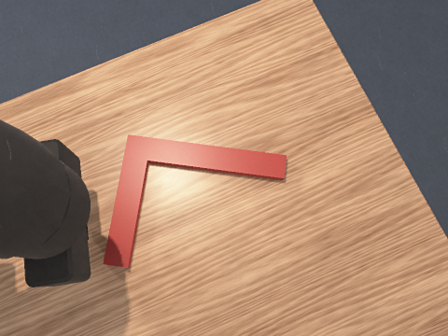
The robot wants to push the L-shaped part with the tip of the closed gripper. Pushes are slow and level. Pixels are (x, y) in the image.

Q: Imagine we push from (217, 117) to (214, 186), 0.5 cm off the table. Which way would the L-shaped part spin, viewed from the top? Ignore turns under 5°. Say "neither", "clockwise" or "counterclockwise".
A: clockwise
